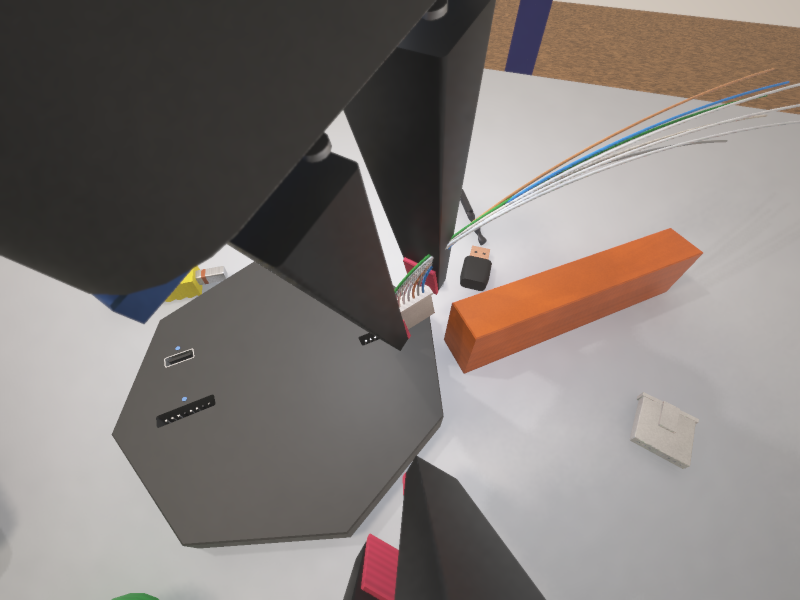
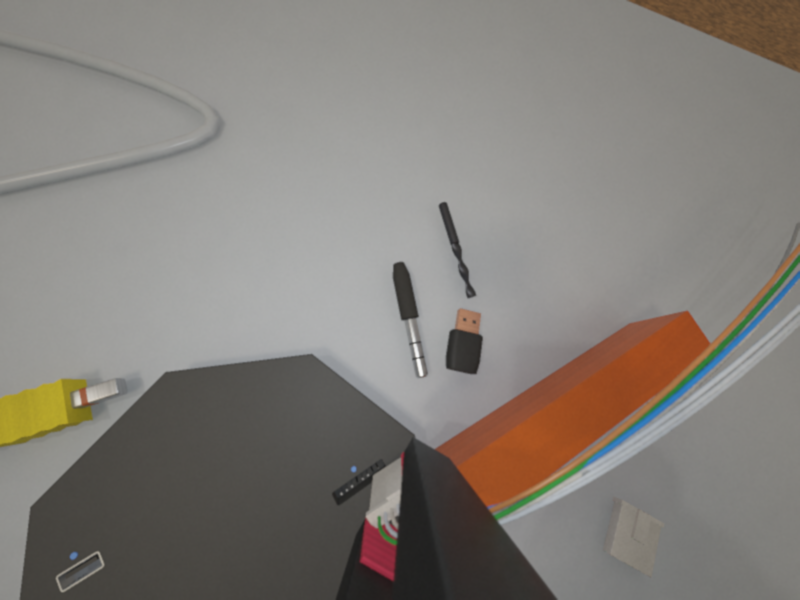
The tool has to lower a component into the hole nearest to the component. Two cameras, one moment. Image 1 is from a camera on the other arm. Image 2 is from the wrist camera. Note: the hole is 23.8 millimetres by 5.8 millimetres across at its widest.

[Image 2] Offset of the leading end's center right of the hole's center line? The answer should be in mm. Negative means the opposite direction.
15.7
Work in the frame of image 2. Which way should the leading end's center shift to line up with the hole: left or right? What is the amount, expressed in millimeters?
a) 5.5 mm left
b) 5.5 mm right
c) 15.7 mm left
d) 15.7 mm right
c
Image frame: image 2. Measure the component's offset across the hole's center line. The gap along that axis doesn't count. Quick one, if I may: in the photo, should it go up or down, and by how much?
Down, 6.4 mm
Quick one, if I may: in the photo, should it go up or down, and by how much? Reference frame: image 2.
Down, 6.4 mm
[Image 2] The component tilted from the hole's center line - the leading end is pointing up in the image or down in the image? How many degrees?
up, 15 degrees
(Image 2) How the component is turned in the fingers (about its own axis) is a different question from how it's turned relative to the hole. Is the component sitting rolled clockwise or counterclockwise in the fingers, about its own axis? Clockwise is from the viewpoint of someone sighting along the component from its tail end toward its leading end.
clockwise
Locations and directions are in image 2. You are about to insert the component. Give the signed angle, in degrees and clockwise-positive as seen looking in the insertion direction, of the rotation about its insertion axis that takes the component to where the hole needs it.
+3°
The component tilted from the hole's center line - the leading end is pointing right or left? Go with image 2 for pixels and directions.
right
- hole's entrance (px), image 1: (381, 332)
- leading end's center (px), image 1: (413, 320)
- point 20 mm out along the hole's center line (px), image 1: (380, 309)
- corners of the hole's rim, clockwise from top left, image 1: (357, 337), (400, 320), (405, 328), (362, 346)
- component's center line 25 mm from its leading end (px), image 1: (406, 301)
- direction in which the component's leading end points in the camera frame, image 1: [0.16, 0.39, 0.91]
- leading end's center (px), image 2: (399, 465)
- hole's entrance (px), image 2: (360, 481)
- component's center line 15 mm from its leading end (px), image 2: (400, 485)
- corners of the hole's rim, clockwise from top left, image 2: (331, 493), (381, 458), (388, 470), (337, 506)
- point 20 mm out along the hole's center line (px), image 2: (364, 497)
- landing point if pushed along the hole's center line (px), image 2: (397, 463)
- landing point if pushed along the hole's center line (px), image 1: (413, 325)
